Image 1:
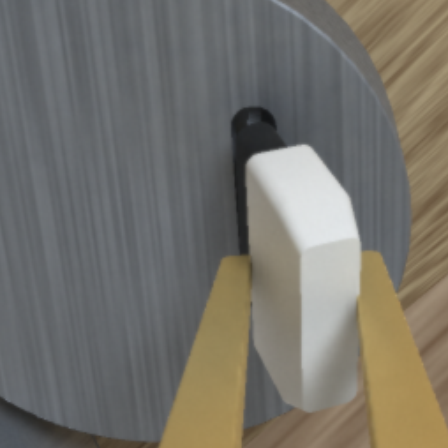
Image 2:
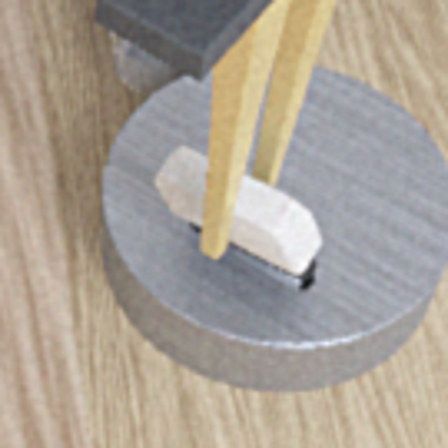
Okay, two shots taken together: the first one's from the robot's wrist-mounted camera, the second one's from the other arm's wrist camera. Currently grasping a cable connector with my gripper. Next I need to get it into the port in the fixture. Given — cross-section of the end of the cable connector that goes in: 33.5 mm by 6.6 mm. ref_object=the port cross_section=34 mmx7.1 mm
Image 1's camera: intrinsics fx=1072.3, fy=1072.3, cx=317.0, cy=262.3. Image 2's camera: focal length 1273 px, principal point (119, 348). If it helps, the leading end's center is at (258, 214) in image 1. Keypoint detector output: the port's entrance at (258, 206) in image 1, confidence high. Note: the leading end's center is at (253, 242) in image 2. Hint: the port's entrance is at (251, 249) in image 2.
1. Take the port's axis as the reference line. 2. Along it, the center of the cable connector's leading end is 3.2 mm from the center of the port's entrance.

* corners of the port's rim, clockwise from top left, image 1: (229, 108), (275, 106), (284, 296), (242, 297)
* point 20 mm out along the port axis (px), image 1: (254, 265)
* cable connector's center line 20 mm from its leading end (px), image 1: (303, 286)
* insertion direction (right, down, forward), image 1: [-0.02, -0.47, 0.88]
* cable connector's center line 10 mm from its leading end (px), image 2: (244, 225)
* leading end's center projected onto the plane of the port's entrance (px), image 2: (251, 249)
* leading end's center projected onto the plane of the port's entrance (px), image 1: (258, 206)
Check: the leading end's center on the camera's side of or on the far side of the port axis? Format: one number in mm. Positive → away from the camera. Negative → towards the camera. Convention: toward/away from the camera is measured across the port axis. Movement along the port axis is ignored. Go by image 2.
0
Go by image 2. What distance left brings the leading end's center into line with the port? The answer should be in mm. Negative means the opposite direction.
0
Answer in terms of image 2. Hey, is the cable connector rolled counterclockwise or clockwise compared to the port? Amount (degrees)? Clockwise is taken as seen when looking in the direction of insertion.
0 degrees
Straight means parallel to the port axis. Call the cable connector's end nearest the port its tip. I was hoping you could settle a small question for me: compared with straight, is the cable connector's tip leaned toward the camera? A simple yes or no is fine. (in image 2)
No
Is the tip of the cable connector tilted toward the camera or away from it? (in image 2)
away
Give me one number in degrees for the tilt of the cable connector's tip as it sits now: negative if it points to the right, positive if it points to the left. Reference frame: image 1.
+21°
